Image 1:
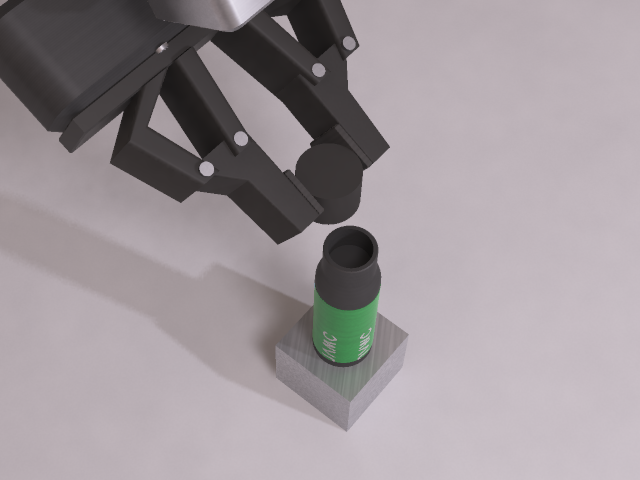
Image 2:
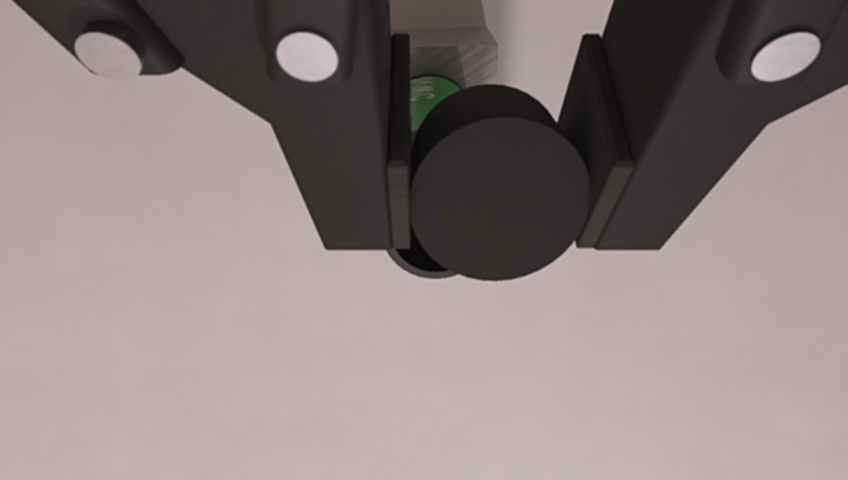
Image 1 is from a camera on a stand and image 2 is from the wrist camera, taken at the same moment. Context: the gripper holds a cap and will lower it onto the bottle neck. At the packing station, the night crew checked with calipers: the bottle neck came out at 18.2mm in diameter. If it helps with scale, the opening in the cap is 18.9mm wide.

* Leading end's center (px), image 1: (327, 197)
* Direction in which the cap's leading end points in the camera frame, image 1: [-0.02, 0.52, 0.85]
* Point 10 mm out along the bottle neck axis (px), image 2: (438, 266)
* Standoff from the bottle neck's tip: 6.6 mm
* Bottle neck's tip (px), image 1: (350, 248)
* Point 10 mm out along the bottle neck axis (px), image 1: (352, 232)
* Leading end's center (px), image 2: (486, 159)
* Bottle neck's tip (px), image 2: (436, 234)
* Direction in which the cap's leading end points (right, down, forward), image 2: [0.00, -0.49, 0.87]
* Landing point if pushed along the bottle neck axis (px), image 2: (481, 143)
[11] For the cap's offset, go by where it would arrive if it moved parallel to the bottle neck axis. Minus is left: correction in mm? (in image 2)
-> -9.3 mm
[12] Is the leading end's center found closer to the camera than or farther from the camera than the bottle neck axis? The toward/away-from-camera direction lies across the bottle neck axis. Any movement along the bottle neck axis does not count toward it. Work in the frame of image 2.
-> Closer
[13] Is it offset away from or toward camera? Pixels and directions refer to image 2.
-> Toward
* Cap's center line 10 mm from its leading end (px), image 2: (494, 187)
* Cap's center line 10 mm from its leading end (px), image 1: (328, 180)
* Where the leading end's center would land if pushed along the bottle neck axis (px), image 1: (327, 208)
